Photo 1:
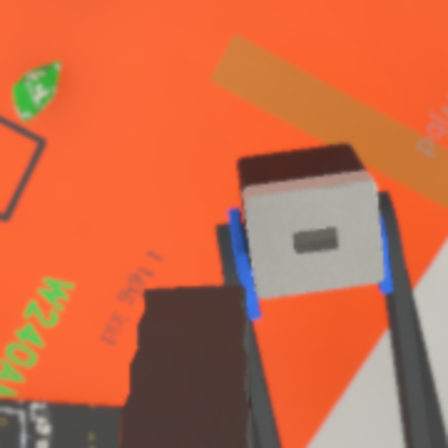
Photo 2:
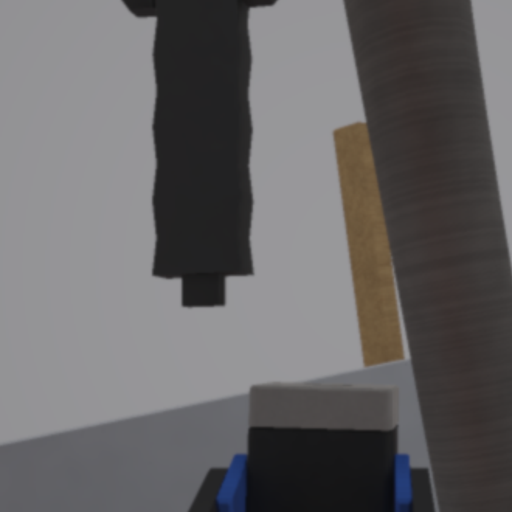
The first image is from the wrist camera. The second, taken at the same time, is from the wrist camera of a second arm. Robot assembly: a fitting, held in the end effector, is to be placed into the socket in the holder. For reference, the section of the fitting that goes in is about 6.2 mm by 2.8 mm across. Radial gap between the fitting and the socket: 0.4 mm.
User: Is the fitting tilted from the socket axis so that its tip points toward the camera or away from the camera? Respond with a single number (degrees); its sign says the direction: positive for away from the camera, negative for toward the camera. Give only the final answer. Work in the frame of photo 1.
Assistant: 0.6
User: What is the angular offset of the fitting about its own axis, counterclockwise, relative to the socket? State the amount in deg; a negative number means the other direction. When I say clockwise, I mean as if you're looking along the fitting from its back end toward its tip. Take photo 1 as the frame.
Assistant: -5.0
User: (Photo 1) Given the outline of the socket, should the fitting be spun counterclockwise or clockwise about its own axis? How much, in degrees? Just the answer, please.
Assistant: counterclockwise, 5.0°
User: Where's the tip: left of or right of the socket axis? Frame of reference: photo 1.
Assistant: left
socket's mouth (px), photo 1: (316, 241)
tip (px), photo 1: (196, 294)
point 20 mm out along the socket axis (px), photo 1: (334, 290)
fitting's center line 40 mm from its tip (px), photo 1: (186, 435)
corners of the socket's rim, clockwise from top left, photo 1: (292, 233), (337, 227), (339, 248), (295, 255)
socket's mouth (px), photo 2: (328, 385)
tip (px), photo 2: (203, 306)
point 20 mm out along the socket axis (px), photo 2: (331, 254)
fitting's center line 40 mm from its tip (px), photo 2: (202, 54)
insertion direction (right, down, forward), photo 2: [-0.02, 0.99, -0.10]
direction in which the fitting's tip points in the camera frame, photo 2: [0.02, 0.99, -0.11]
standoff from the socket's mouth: 11.5 mm
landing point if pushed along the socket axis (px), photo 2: (200, 382)
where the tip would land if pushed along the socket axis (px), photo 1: (194, 265)
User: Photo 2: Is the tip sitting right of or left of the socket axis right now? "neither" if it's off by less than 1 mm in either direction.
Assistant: left
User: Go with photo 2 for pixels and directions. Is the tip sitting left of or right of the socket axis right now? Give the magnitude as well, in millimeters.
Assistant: left, 19.3 mm
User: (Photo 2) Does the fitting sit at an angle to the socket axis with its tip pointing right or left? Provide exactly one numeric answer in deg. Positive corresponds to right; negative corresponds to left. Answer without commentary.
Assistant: 2.6
